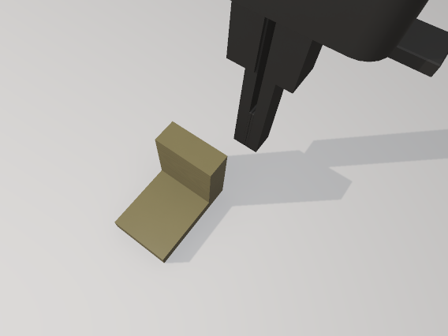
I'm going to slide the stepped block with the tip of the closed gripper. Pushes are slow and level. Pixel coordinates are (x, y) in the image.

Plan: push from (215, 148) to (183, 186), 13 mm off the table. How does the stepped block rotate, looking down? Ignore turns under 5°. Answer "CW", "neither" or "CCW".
neither
